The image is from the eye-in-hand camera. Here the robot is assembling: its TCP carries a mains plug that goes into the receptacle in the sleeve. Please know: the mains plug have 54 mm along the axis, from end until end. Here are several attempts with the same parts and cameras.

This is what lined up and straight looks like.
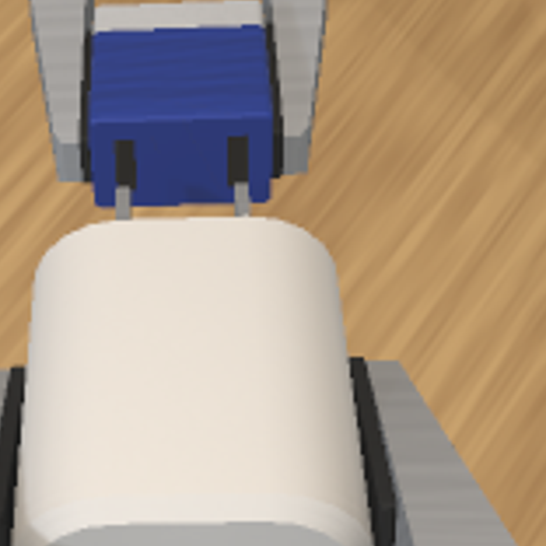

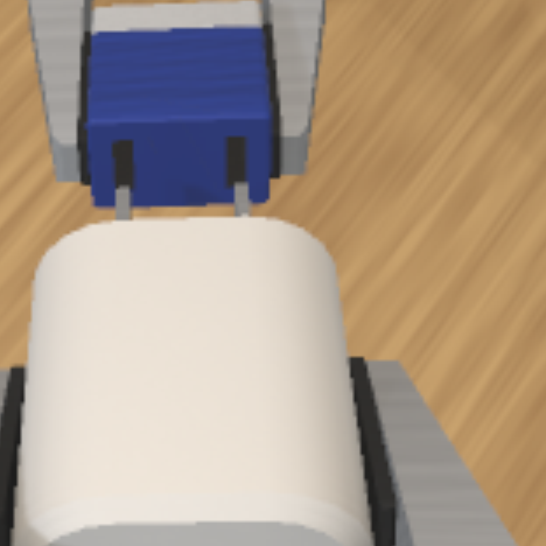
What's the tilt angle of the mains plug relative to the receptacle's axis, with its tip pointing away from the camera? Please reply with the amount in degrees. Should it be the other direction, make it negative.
0.1

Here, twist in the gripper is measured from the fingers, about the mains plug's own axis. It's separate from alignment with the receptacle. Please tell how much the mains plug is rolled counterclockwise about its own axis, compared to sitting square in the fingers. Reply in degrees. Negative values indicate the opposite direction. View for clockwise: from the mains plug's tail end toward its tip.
0.0

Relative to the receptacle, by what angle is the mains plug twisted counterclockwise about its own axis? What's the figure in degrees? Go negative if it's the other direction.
0.0

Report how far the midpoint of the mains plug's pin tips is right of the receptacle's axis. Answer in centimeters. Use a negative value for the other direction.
0.0
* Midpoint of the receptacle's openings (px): [179, 164]

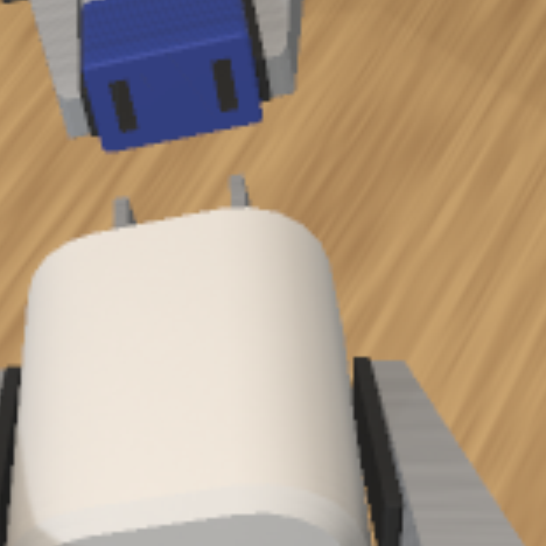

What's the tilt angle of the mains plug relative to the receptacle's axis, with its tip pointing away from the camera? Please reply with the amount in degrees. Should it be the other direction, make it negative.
-5.5

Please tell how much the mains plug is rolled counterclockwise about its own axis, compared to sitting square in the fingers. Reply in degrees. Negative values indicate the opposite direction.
11.6

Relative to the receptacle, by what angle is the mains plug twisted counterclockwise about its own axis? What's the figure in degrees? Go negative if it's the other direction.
2.3

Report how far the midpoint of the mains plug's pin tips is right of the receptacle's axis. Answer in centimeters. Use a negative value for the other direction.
0.0
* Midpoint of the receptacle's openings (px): [174, 96]

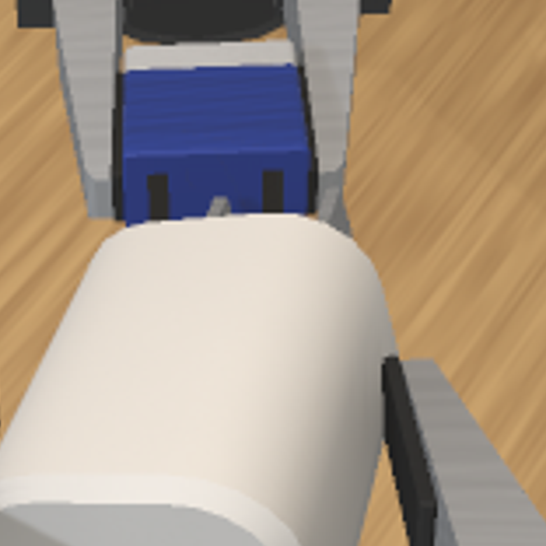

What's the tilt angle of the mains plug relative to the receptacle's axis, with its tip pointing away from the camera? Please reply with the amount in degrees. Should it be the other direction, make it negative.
-1.2

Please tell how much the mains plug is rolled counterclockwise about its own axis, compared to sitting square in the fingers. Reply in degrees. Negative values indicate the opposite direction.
15.4

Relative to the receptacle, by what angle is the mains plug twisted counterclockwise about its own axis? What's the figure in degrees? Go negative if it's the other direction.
15.0

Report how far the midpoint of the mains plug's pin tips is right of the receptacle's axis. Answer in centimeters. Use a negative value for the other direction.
0.7
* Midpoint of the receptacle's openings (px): [215, 199]

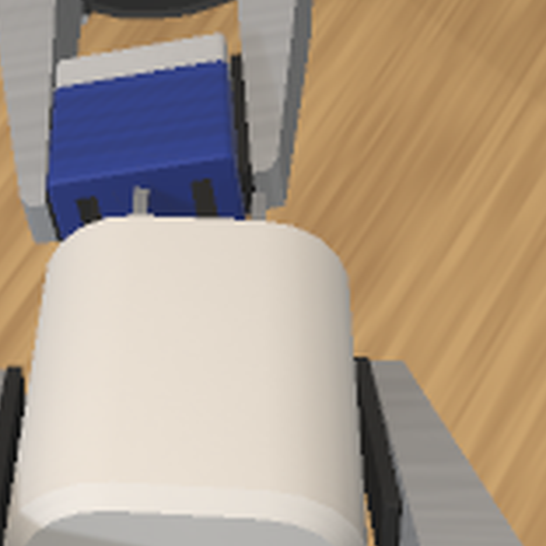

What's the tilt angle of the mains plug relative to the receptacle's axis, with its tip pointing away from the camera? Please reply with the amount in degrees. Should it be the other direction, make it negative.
1.5

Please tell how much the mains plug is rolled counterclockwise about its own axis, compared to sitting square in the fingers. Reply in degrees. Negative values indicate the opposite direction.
-3.3

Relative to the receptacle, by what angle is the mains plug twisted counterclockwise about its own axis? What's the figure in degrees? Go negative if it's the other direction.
-11.9

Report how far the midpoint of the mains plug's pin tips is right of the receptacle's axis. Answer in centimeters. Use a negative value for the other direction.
0.6
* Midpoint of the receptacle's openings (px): [148, 214]

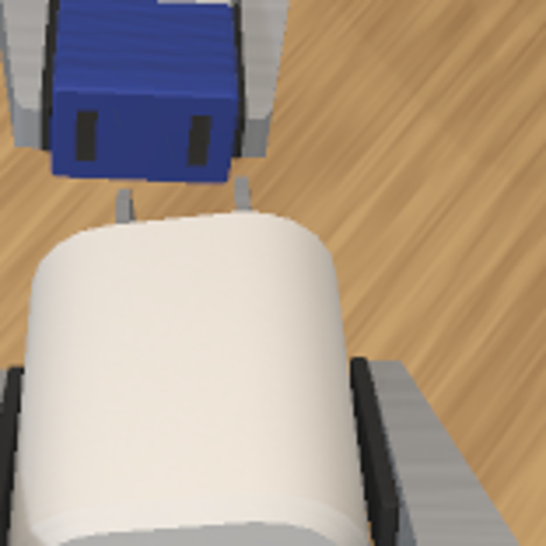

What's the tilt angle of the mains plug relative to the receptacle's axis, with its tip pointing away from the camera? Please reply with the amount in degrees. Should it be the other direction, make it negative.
0.6

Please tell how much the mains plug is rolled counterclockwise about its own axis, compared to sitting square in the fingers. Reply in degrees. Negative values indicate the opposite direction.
5.6

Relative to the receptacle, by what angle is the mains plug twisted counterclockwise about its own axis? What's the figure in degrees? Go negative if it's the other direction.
11.1

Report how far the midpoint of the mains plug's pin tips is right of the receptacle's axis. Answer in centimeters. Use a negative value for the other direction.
0.5
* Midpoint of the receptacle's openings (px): [142, 138]

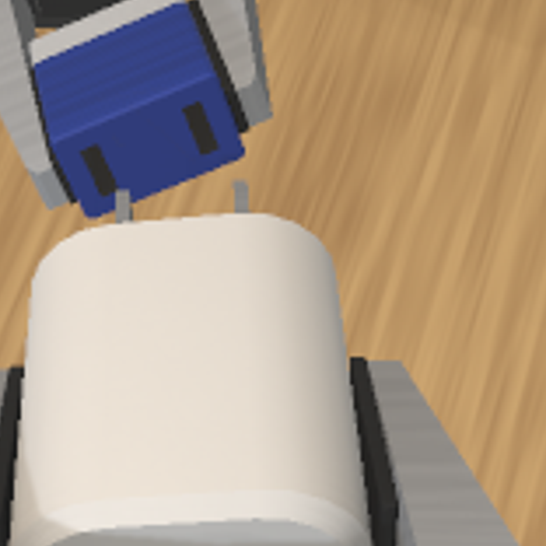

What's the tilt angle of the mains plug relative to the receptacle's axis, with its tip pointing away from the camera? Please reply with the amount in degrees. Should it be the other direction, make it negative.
-1.4

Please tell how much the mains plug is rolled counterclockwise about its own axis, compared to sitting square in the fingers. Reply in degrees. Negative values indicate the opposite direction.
4.1

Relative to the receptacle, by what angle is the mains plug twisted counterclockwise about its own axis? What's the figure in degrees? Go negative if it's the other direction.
-13.6

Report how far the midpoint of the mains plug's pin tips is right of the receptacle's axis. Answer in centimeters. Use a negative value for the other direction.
0.2
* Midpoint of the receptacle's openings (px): [150, 150]

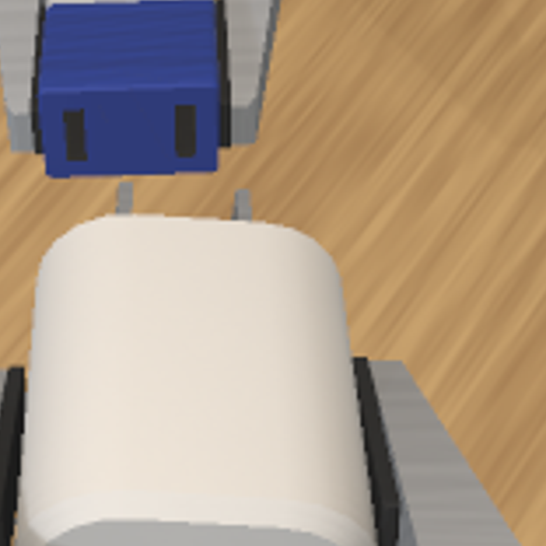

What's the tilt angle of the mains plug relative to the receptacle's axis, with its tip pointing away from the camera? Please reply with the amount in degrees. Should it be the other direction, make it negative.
0.0

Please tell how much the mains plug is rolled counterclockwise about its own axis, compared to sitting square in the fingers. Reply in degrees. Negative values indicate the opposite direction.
-7.0

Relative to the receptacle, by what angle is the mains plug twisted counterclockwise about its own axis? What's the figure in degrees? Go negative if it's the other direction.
-7.0

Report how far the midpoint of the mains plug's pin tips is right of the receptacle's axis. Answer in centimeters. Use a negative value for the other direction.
0.6
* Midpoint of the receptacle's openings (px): [130, 133]
